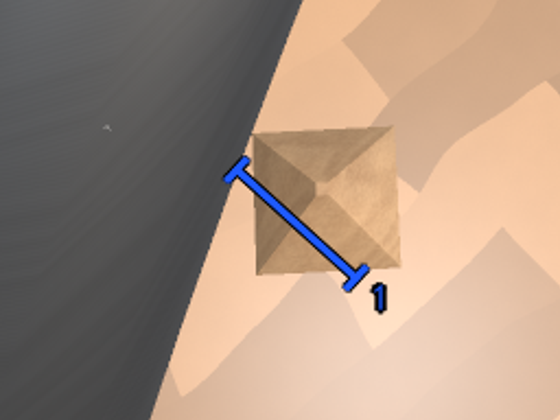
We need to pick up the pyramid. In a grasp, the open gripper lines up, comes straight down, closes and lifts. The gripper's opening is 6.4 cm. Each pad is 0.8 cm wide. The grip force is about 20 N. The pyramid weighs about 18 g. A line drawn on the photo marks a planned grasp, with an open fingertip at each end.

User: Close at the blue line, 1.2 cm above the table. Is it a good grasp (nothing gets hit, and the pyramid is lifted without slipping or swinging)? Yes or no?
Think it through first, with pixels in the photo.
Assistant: Open fingertips: [236, 169] and [356, 277]
Way in: clear.
The fingers overlap it by 0.8 cm from their tips.
They meet a corner or a slope.
That's too steep for friction to hold.
Answer: No
